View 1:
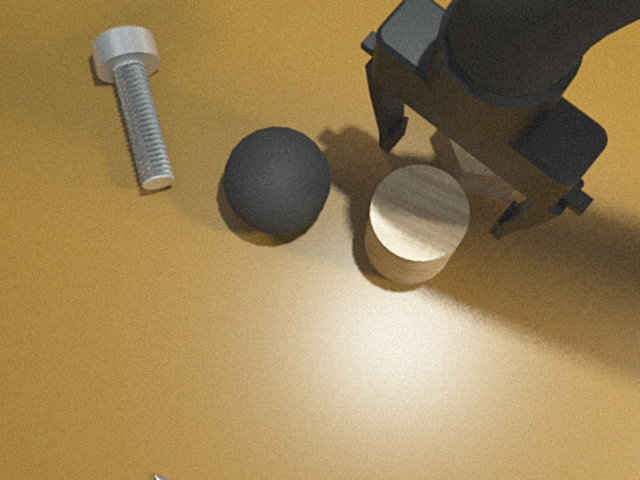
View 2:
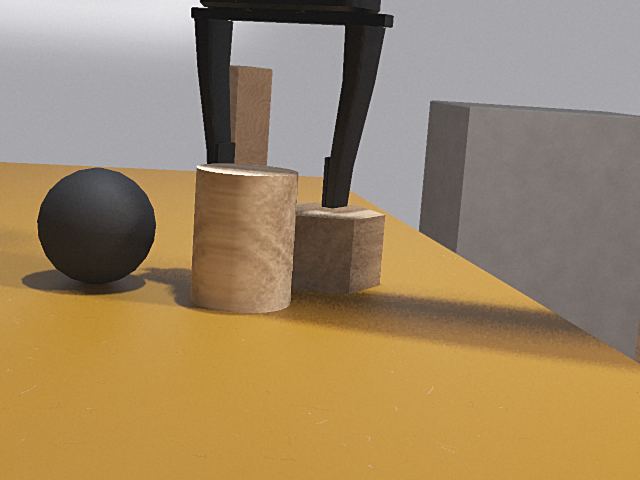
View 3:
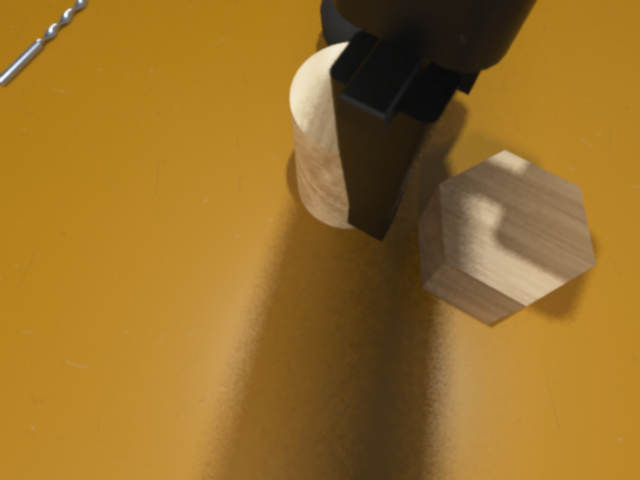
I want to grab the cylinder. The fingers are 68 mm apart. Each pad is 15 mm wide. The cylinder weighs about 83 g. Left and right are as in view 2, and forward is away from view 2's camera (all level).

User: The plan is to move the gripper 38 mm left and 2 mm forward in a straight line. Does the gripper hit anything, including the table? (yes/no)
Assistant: yes
